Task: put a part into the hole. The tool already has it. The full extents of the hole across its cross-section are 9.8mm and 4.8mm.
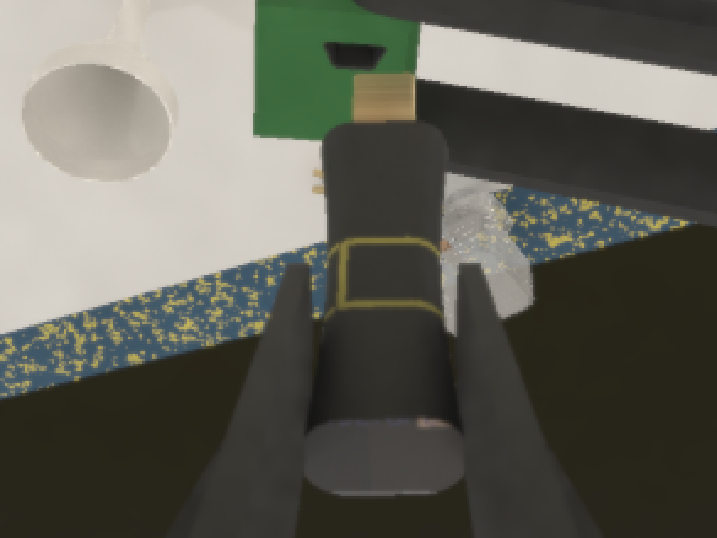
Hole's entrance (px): (354,56)
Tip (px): (384,84)
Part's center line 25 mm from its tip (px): (384,186)
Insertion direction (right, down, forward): [0.04, -0.57, 0.82]
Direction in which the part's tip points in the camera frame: [0.00, -0.51, 0.86]
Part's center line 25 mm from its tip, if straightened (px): (377,195)
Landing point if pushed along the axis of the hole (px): (386,52)

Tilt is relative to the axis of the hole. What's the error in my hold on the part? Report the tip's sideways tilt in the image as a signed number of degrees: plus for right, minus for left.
-2°

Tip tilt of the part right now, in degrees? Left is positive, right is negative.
+2°

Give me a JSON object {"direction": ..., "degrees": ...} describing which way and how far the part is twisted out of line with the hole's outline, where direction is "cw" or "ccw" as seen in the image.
{"direction": "ccw", "degrees": 5}

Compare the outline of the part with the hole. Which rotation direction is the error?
Counterclockwise

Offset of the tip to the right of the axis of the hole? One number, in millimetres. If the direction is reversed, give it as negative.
+5

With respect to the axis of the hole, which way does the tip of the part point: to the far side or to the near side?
Far side

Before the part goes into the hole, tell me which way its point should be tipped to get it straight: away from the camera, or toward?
Toward
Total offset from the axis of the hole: 5 mm
